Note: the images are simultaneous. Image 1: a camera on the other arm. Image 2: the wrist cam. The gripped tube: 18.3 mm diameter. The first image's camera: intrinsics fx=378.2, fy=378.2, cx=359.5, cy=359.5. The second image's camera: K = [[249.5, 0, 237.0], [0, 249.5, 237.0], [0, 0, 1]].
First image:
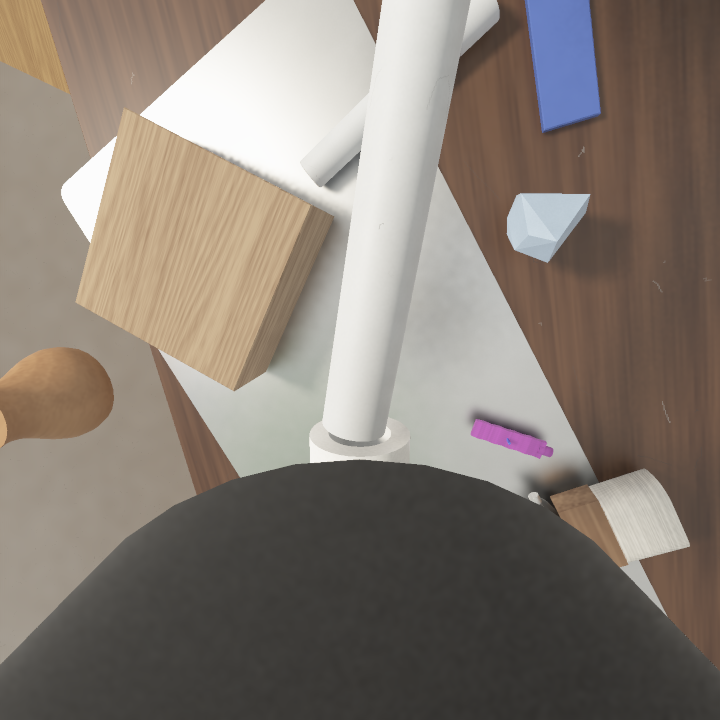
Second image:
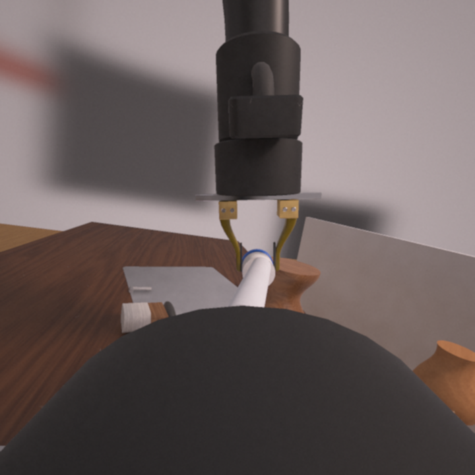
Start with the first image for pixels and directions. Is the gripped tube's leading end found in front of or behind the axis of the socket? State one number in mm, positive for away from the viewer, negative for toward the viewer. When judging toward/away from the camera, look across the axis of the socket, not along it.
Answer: -8

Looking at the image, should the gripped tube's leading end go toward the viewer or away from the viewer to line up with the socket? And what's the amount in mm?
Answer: away, 8 mm

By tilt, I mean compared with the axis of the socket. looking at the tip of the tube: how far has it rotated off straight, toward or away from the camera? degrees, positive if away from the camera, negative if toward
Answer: +3°

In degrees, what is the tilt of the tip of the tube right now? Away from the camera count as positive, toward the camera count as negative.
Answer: +3°
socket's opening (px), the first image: (359, 432)
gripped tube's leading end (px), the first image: (353, 425)
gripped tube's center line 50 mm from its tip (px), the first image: (384, 246)
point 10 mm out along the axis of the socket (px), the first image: (360, 402)
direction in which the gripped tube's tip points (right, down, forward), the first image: [-0.16, 0.94, 0.29]
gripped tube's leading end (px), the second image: (261, 266)
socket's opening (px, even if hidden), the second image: (258, 273)
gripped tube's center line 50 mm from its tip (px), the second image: (255, 281)
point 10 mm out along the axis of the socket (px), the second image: (259, 276)
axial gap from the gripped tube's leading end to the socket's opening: 6 mm
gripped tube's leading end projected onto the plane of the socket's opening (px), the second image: (260, 265)
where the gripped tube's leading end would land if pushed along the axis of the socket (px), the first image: (353, 444)

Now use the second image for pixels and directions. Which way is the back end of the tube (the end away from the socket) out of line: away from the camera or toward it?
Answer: Toward it

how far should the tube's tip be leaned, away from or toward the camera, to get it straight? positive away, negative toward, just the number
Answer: -5°
